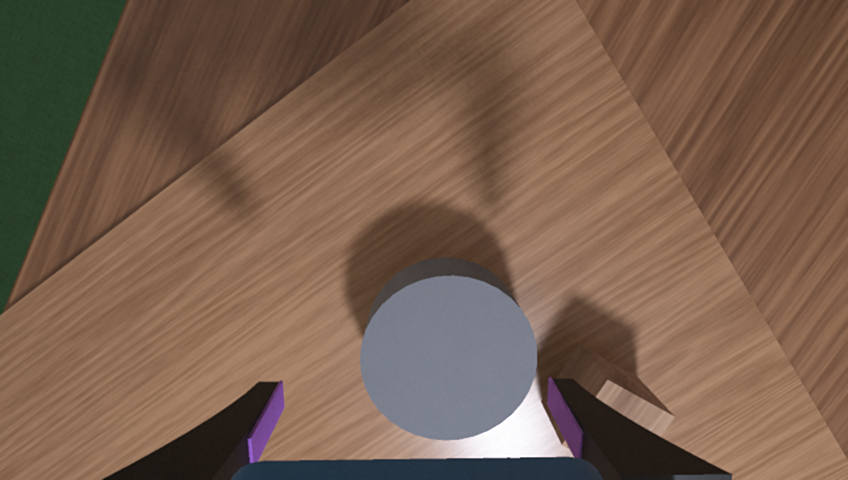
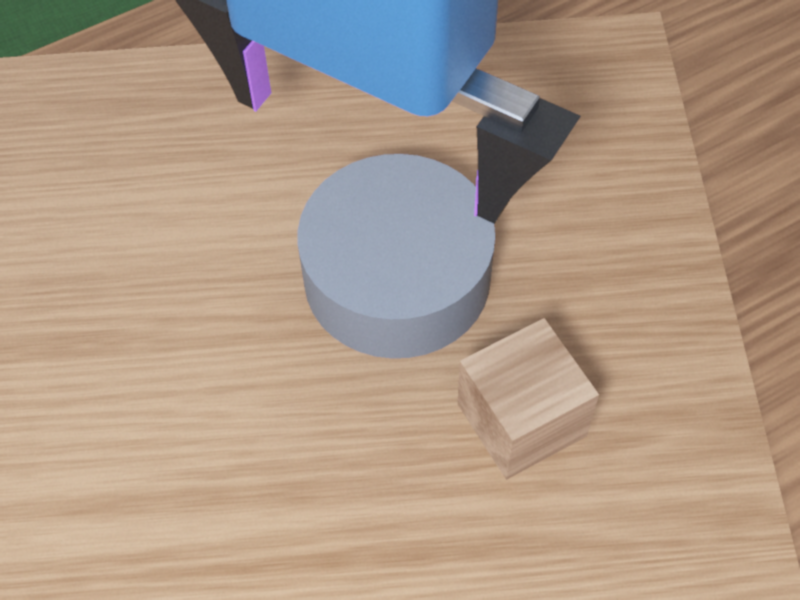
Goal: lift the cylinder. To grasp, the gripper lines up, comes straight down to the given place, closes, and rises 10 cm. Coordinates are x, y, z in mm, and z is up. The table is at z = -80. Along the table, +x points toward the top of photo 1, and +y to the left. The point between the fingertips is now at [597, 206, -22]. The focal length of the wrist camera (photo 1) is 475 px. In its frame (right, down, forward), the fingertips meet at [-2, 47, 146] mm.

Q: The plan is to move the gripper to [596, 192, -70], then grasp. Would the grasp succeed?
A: Yes.
